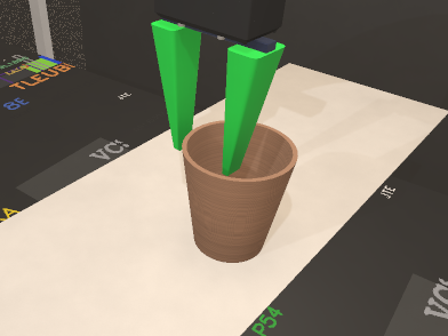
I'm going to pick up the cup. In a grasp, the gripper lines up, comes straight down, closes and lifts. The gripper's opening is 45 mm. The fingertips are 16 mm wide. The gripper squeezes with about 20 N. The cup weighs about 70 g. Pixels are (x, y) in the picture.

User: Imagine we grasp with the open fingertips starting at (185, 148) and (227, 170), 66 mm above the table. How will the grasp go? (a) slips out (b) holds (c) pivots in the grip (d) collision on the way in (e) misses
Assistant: b
